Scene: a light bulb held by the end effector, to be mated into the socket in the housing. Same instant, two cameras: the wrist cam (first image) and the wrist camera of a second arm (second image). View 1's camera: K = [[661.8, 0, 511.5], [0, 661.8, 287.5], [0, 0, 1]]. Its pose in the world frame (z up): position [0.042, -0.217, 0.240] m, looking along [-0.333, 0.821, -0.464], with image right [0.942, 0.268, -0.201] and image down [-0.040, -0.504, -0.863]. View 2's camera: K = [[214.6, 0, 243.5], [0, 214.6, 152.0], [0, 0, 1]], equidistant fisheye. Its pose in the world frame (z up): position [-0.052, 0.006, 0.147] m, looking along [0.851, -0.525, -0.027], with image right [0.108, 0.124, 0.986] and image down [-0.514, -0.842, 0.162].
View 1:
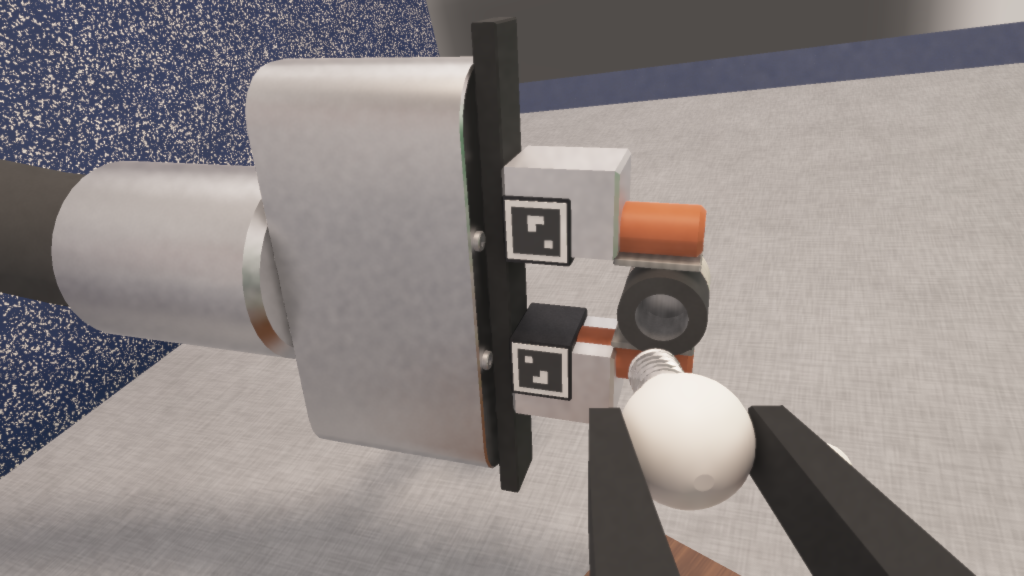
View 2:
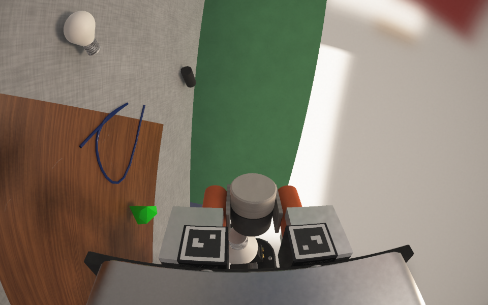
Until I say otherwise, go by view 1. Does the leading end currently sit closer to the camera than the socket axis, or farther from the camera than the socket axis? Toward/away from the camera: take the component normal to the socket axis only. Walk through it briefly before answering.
View 1: leading end at [653, 370], socket at [661, 317]
View 2: leading end at [237, 235], socket at [250, 220]
Let g be the gap along the axis, d the offset away from view 1's camera, and s the offset to the right in view 1
s ≈ 0.5 mm
In view 1 it looks 12.1 mm out along the axis: 0.47 g + 0.88 d = 12.1
In view 2 it looks 9.0 mm out along the axis: 0.65 g + 0.17 d - 0.74 s = 9.0
Solving: g = 12.6 mm, d = 7.0 mm
=> farther
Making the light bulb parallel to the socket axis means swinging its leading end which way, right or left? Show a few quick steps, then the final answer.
Leading end at [653, 370]
30 mm back along its center line: [689, 449]
If it were straight, that would be at [637, 455]
The difference has a component of 50.1 px right
At about 5.56 px/mm, that's 50.1 / 5.56 = 9.0 mm
Its tail end leans asin(9.0 / 30) = 17° that way, so its leading end points left
=> right
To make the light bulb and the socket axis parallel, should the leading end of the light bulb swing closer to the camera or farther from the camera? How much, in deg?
6 deg closer
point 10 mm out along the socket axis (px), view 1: [657, 338]
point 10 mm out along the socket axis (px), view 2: [250, 232]
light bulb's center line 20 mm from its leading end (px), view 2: [238, 244]
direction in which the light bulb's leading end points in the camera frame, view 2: [-0.02, -0.65, -0.76]
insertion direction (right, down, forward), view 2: [0.03, -0.85, -0.52]
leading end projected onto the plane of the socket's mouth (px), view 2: [237, 221]
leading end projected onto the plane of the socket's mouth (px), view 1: [658, 343]
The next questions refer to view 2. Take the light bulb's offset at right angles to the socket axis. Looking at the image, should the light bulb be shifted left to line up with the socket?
No
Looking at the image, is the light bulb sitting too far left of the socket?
Yes
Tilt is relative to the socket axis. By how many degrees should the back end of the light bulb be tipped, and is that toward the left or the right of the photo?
2°, toward the left.
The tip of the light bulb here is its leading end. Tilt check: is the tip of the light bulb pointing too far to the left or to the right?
left
